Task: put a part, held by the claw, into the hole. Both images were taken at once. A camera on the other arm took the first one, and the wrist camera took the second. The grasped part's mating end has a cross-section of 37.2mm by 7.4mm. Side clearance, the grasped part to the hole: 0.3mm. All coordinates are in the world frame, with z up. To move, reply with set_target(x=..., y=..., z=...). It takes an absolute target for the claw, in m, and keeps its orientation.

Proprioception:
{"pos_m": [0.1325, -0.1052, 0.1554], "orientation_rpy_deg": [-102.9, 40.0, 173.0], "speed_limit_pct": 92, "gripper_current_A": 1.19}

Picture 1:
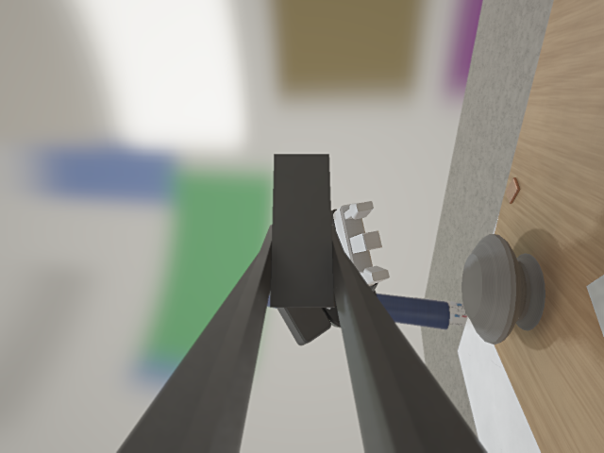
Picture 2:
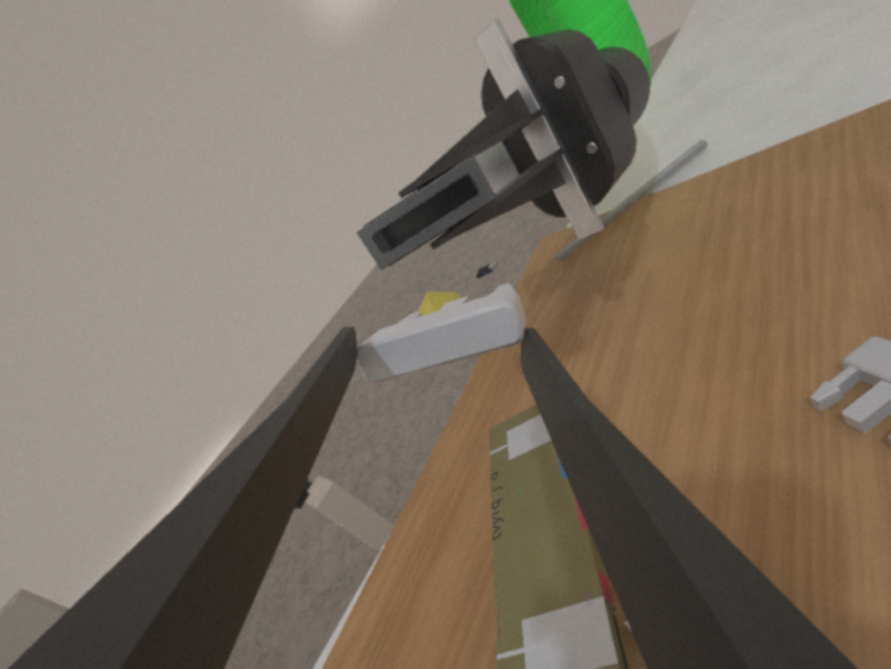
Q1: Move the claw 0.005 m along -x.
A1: set_target(x=0.1275, y=-0.1052, z=0.1554)
